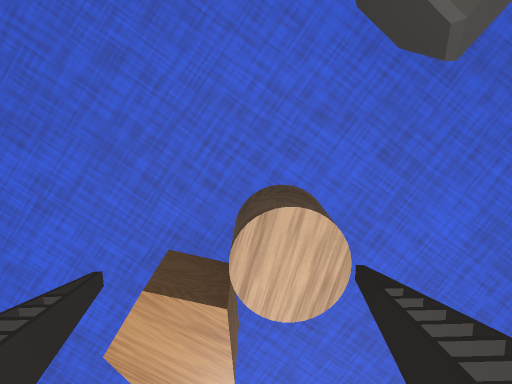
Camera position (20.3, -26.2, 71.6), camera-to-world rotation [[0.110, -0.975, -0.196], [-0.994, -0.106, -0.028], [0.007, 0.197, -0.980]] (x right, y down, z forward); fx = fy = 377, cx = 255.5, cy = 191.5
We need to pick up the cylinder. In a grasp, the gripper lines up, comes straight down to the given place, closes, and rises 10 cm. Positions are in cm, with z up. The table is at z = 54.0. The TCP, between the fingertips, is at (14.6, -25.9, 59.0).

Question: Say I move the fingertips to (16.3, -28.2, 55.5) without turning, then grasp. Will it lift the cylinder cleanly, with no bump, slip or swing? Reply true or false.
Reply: true

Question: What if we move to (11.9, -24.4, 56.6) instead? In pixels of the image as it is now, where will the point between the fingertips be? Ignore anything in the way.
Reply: (191, 308)

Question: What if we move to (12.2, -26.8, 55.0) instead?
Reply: (247, 290)

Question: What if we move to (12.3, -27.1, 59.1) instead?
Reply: (254, 338)

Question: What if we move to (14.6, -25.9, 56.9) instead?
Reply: (232, 254)

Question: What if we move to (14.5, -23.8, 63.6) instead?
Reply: (126, 352)

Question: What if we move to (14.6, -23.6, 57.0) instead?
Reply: (174, 249)
